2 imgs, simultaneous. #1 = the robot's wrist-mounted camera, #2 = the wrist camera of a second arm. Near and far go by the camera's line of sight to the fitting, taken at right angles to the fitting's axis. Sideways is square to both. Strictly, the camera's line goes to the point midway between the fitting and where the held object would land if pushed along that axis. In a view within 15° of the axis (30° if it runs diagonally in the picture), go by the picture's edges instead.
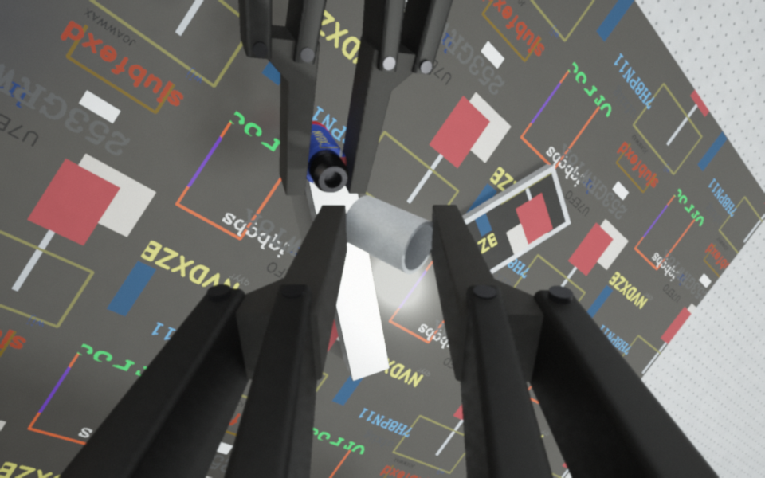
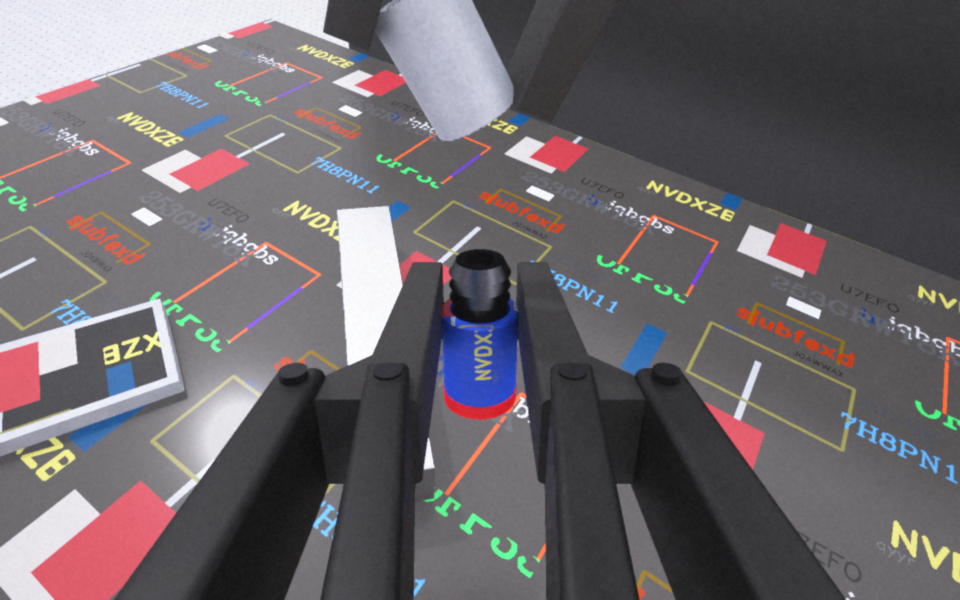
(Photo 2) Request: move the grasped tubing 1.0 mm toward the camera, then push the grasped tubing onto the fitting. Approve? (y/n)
No. That move goes the wrong way. Tilt the grasped tubing's tail end 29 degrees right and 6 degrees away from the camera, pivoting on its leading end. Move the grasped tubing 1.0 mm away from the camera. Then push it straight on.
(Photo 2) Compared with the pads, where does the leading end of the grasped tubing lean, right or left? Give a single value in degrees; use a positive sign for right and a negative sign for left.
+51
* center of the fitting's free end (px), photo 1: (333, 180)
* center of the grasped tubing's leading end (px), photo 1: (360, 220)
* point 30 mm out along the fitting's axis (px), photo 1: (355, 218)
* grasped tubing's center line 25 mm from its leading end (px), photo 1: (418, 247)
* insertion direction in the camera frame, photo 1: [-0.35, -0.56, 0.75]
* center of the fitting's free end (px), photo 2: (479, 259)
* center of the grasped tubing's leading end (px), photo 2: (477, 116)
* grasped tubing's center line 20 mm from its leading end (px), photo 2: (426, 20)
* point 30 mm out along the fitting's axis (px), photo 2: (479, 130)
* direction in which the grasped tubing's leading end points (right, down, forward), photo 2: [0.48, 0.71, 0.52]
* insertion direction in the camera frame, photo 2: [0.00, 0.87, 0.50]
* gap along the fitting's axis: 33.0 mm
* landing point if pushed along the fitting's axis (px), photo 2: (478, 261)
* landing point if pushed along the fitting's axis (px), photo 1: (334, 177)
